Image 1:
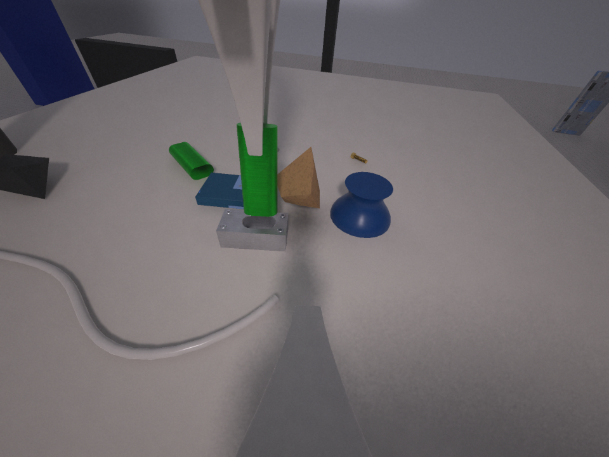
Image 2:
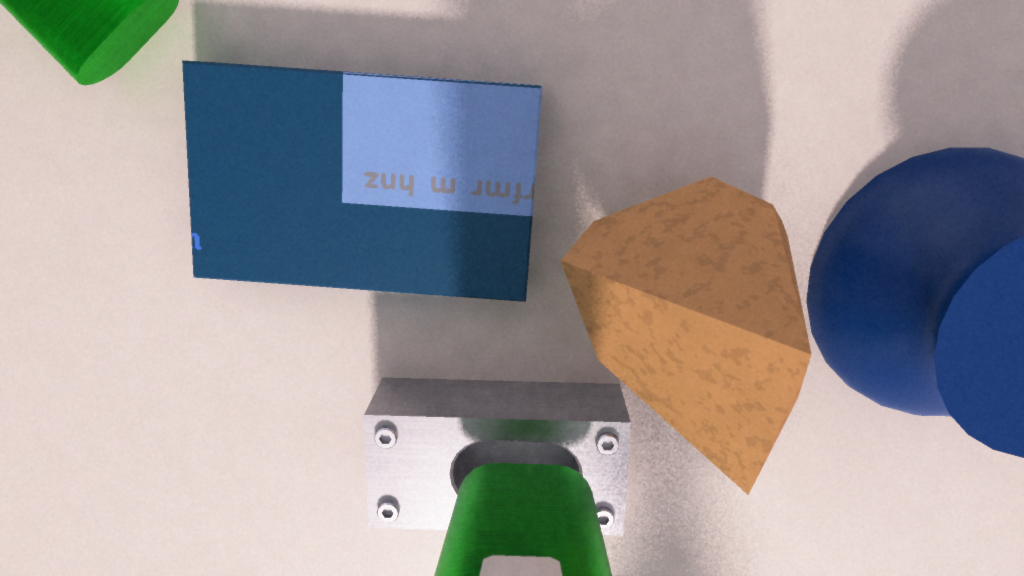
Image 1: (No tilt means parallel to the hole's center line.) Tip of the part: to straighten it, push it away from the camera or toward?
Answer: Away

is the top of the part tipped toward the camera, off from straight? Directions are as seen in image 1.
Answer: no

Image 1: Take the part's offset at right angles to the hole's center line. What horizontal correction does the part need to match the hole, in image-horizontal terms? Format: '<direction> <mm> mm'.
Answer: left 2.6 mm

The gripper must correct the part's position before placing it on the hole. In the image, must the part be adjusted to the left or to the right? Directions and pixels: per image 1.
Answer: To the left

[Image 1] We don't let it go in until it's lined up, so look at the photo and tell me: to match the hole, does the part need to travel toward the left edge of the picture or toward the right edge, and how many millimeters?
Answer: Toward the left edge, 2.6 mm

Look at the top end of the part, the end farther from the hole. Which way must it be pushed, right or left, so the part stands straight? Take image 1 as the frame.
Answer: Left

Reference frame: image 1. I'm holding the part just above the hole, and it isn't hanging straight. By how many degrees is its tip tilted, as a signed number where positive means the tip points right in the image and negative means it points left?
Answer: -2°

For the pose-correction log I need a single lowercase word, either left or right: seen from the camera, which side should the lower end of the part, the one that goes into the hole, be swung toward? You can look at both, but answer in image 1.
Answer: right
